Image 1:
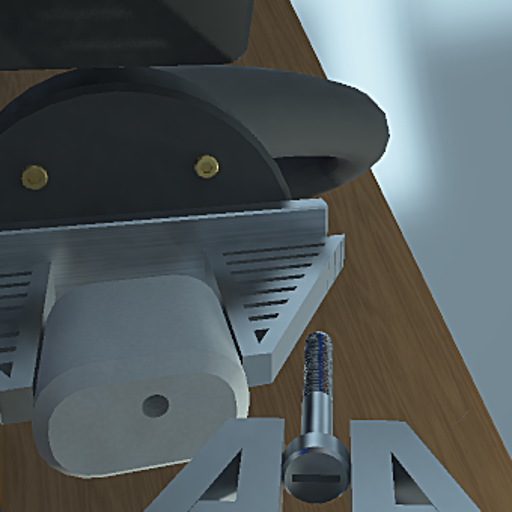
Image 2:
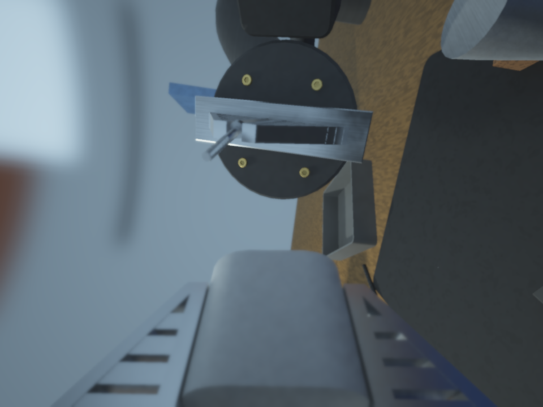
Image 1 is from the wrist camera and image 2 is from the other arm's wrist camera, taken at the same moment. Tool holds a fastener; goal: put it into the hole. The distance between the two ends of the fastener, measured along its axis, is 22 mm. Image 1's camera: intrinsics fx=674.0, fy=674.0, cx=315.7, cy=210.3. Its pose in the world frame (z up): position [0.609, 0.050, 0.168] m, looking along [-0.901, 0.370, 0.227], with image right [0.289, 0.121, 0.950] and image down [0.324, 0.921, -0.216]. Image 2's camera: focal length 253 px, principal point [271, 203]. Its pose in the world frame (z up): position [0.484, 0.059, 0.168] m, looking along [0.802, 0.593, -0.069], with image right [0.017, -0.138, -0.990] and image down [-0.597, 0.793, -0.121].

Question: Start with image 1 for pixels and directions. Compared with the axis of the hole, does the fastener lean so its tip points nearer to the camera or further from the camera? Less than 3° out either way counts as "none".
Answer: further
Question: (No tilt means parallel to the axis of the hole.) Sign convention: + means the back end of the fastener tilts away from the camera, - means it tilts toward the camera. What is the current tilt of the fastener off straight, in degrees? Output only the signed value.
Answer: -5
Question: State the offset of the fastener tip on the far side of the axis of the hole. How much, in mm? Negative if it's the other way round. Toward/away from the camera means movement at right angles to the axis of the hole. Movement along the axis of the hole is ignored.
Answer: -14.7
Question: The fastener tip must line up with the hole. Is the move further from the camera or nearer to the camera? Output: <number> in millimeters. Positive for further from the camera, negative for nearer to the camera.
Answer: 14.7
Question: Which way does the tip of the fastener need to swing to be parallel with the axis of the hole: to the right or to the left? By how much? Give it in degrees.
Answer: left, 17°
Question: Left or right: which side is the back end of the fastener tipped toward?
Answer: Left
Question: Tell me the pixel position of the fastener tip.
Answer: [318, 342]
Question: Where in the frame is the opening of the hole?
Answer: [155, 406]
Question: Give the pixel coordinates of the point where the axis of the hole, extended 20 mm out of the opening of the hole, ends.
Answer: [168, 508]
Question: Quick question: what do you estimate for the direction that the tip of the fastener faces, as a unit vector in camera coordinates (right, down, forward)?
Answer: [0.01, -0.31, 0.95]
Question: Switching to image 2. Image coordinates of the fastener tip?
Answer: [206, 157]
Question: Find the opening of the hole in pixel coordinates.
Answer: [270, 262]
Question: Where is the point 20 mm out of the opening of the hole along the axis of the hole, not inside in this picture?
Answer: [271, 213]
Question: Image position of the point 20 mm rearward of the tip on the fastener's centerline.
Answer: [237, 130]
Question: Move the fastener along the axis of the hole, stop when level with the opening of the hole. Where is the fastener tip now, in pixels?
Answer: [184, 201]
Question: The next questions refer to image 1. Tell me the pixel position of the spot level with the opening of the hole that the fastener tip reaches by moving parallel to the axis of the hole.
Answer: [276, 269]
